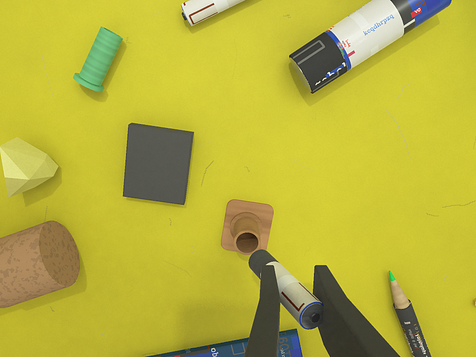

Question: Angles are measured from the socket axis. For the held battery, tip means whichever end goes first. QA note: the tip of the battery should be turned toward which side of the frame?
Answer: Right
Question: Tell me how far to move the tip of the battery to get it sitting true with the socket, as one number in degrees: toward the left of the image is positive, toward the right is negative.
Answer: -21°
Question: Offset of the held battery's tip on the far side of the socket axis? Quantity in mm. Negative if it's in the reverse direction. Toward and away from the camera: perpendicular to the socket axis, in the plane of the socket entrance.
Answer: -2.7
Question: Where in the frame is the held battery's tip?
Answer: [259, 260]
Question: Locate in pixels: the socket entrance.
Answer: [247, 242]
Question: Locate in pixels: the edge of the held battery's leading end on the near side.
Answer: [258, 249]
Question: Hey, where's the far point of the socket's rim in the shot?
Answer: [248, 252]
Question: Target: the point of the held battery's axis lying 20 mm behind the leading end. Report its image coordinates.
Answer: [280, 282]
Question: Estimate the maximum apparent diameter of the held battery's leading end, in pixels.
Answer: 23
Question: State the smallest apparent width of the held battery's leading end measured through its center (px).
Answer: 19
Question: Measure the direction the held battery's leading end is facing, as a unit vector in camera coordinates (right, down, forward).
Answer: [-0.36, -0.25, 0.90]
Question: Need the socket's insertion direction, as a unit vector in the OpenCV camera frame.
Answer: [0.00, -0.28, 0.96]
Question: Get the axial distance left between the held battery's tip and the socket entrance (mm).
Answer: 24.6
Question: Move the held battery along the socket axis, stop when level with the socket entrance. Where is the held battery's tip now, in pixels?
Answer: [256, 236]
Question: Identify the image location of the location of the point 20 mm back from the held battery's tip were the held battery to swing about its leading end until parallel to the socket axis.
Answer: [262, 284]
